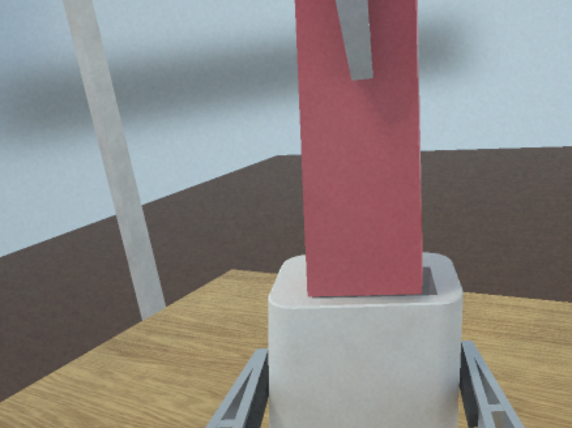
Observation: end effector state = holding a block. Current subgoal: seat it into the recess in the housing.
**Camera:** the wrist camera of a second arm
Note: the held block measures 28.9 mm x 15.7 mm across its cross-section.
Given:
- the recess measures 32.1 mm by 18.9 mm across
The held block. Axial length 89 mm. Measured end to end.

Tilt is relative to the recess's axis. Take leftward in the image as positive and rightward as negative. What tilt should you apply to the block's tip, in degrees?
3°
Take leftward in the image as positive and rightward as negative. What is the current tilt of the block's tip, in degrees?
-3°
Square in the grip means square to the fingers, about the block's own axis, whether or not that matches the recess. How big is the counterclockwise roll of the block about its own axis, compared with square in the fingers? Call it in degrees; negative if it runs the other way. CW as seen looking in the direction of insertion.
-6
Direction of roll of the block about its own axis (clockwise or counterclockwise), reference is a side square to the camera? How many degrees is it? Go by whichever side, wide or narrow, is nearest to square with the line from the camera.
clockwise, 7°
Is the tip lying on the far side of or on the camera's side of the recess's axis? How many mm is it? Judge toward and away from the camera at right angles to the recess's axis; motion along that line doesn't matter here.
camera's side, 3 mm
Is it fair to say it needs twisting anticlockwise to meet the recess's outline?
Yes
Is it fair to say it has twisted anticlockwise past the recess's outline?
No
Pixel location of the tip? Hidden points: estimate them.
(368, 282)
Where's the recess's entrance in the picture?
(375, 281)
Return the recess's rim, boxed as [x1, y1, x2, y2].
[311, 266, 437, 298]
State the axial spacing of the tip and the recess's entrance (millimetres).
1 mm
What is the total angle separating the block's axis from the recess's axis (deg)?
3°
